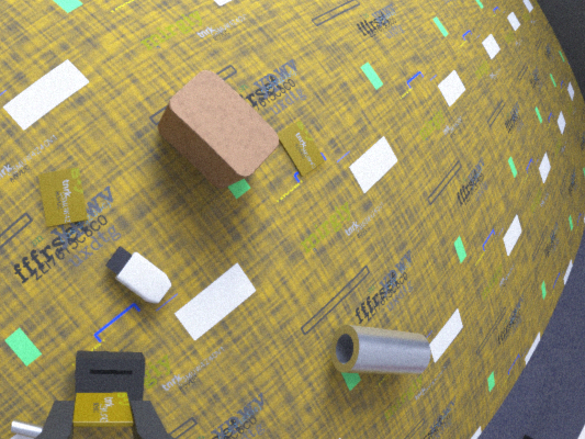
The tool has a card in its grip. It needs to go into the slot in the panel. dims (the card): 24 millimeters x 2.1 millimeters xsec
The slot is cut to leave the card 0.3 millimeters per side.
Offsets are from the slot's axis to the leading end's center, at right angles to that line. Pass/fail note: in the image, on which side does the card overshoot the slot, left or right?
Left
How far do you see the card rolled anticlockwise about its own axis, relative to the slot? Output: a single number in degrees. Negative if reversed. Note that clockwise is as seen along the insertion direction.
2
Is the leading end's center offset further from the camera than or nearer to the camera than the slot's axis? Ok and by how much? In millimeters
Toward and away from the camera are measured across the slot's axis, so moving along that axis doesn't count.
Nearer, 0.8 mm
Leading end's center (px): [101, 394]
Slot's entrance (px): [110, 372]
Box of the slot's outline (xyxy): [89, 369, 132, 374]
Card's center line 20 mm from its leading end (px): [102, 412]
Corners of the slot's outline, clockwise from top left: [89, 369], [132, 370], [132, 374], [89, 373]
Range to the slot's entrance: 21.4 cm
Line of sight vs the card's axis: 22°
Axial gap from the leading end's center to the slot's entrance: 35.4 mm
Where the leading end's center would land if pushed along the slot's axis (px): [100, 371]
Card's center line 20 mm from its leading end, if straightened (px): [102, 411]
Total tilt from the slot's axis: 1°
